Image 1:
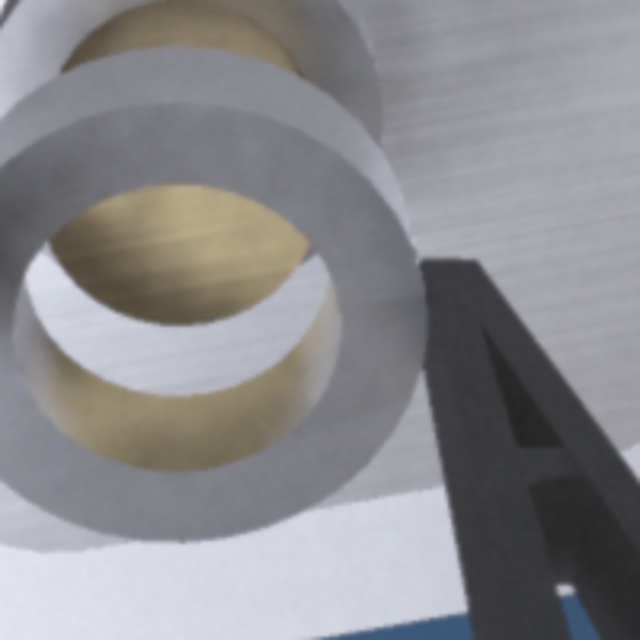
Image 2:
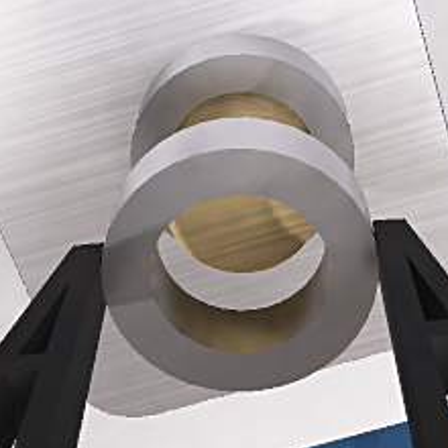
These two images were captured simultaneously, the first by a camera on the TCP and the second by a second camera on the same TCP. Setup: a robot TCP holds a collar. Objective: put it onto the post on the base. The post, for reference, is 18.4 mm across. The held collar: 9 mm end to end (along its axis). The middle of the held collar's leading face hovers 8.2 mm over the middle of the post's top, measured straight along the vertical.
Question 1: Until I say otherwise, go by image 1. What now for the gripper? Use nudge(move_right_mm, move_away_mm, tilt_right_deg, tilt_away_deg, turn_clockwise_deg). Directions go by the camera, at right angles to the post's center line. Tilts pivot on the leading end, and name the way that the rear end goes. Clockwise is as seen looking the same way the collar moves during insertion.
nudge(0.0, -0.1, 0, 0, 0)
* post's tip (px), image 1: (179, 204)
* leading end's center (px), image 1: (178, 262)
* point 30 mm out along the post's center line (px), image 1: (175, 456)
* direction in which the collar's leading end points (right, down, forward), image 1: [-0.05, -0.37, 0.93]
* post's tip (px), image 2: (242, 205)
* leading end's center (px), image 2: (241, 237)
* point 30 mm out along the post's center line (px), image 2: (240, 345)
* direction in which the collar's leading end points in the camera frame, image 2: [-0.04, -0.37, 0.93]
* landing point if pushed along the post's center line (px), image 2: (242, 205)
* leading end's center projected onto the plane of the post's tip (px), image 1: (179, 205)
